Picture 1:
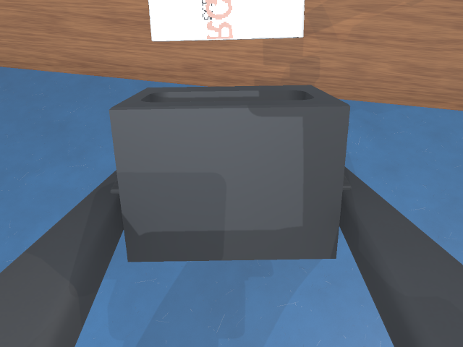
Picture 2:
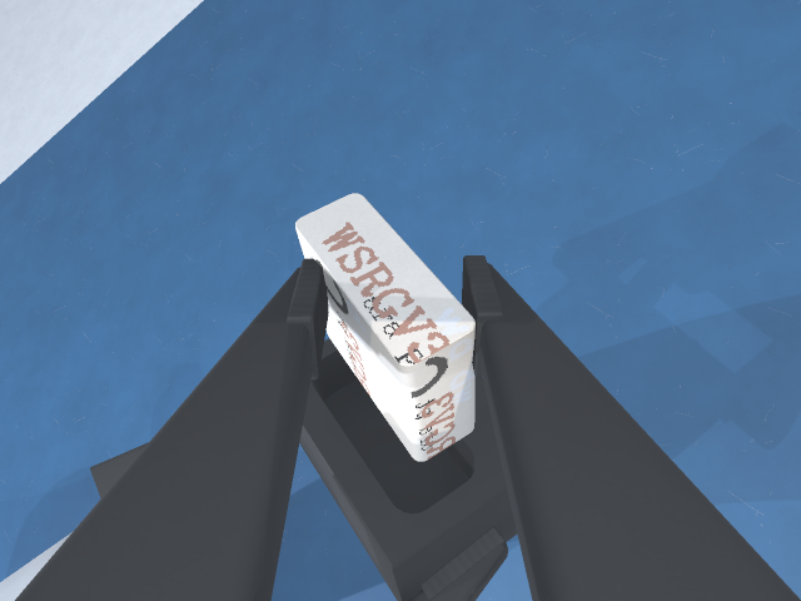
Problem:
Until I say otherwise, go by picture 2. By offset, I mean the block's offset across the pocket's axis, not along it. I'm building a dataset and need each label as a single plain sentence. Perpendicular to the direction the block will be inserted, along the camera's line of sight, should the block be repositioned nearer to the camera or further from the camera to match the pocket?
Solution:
It should be repositioned nearer to the camera.
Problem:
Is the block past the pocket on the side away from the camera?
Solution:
Yes
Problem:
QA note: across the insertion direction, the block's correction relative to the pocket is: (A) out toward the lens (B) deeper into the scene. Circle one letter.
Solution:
A
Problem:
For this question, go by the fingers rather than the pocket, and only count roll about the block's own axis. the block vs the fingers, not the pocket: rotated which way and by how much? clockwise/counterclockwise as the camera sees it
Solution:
counterclockwise, 31°
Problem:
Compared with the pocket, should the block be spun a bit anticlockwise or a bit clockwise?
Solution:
anticlockwise
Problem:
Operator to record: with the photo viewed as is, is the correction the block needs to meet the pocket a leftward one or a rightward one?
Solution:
Leftward
